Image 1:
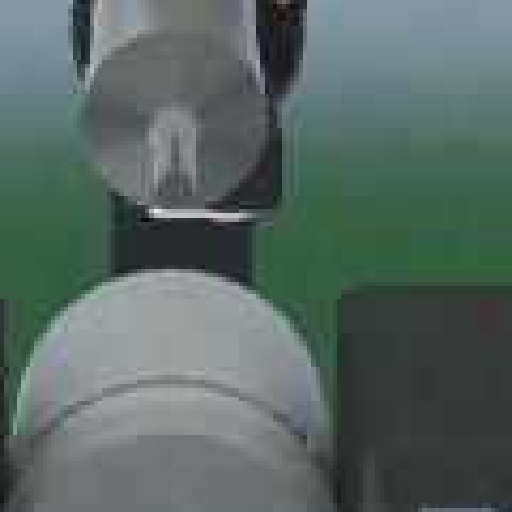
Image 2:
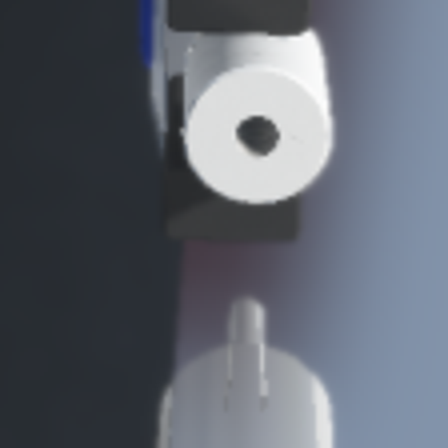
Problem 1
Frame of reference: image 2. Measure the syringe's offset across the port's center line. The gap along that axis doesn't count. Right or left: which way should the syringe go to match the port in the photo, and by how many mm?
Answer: Right, 1.8 mm
